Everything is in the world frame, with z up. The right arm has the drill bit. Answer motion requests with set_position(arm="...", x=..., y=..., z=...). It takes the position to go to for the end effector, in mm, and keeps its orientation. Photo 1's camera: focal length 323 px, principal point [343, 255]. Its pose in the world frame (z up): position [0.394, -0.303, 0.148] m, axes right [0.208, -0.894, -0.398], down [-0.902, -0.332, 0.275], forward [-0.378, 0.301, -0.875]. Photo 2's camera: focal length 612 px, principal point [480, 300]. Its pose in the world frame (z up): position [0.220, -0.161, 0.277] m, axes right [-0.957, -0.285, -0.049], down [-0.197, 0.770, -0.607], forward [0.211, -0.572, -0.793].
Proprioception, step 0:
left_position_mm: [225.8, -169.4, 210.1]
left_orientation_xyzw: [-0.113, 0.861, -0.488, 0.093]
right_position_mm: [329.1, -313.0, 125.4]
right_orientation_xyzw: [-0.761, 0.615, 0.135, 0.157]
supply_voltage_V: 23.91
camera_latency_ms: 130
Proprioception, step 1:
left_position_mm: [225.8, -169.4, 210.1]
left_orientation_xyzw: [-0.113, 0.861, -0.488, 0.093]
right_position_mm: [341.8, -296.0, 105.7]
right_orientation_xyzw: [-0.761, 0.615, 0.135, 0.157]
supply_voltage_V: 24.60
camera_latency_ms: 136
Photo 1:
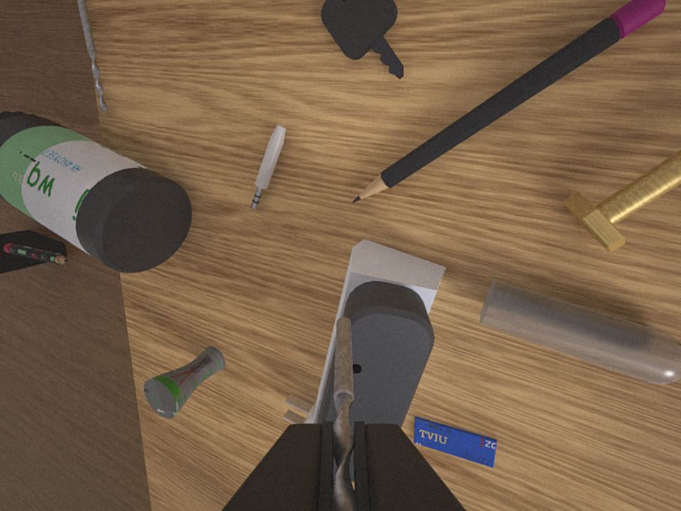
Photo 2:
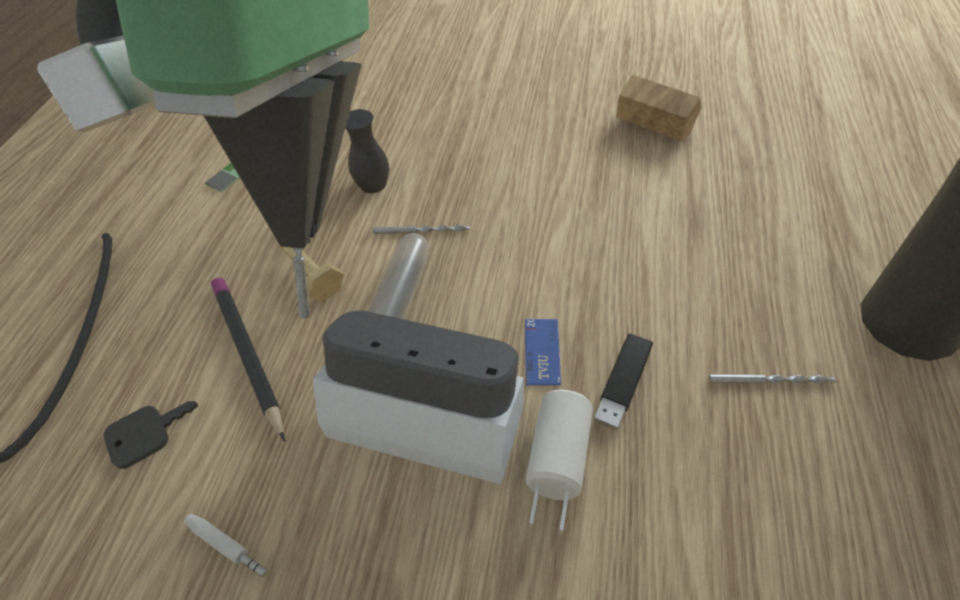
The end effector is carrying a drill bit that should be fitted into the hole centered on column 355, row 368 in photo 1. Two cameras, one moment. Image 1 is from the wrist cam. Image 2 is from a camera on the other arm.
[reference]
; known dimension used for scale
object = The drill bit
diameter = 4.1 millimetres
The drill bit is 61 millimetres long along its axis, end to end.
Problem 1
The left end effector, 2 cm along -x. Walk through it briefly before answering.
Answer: Now at [225.8, -169.4, 210.1]
Move by [-20.0, 0.0, 0.0]
x: 225.8 - 20.0 = 205.8
y: -169.4 + 0.0 = -169.4
z: 210.1 + 0.0 = 210.1
Answer: set_position(arm="left", x=205.8, y=-169.4, z=210.1)
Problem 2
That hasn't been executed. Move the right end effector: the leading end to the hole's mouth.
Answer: set_position(arm="right", x=314.5, y=-299.8, z=89.2)
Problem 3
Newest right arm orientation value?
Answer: [-0.761, 0.615, 0.135, 0.157]
